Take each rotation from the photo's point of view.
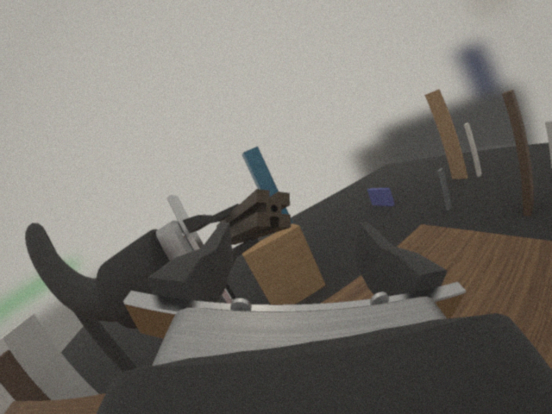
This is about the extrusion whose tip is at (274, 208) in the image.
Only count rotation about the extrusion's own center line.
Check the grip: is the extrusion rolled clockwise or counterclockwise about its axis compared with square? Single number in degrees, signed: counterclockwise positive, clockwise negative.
-32
